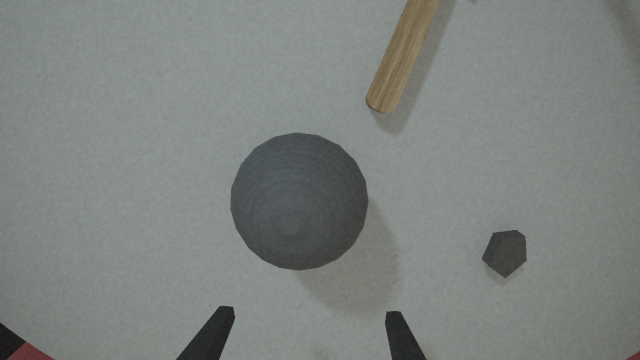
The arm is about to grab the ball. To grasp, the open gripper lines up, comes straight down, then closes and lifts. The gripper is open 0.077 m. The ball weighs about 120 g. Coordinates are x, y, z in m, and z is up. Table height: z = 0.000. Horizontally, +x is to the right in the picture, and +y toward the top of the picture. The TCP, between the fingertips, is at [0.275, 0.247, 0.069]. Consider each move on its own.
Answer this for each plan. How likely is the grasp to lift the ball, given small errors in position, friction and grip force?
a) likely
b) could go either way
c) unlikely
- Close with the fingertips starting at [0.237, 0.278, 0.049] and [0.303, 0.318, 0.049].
b
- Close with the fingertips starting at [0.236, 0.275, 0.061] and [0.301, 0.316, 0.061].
c
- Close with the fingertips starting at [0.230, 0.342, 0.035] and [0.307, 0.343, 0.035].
c
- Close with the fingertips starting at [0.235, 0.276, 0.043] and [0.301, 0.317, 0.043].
a
